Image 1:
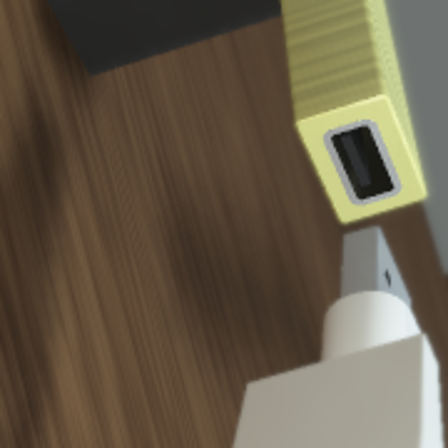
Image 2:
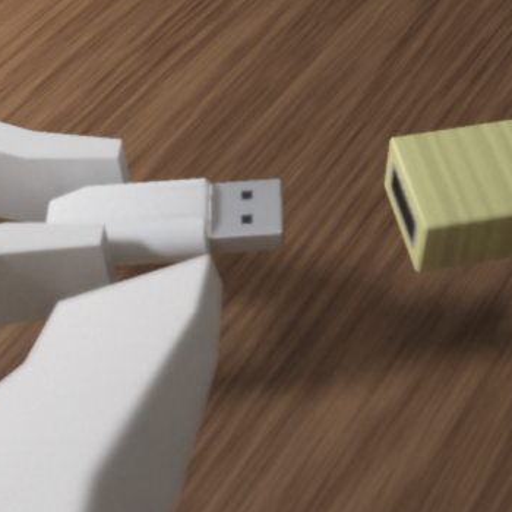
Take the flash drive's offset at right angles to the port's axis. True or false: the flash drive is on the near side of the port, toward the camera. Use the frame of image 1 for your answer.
True
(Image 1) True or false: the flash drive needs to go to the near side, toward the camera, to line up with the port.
False
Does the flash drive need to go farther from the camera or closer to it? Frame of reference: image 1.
Farther from the camera, by 2 mm.
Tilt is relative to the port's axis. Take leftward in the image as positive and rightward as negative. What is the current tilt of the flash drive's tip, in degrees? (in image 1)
-7°
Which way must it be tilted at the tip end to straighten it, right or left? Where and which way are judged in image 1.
left
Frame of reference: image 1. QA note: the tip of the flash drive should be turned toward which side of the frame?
Left
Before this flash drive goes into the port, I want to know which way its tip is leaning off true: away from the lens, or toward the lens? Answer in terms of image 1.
Away from the lens
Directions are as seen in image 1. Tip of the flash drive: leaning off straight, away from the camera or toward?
Away
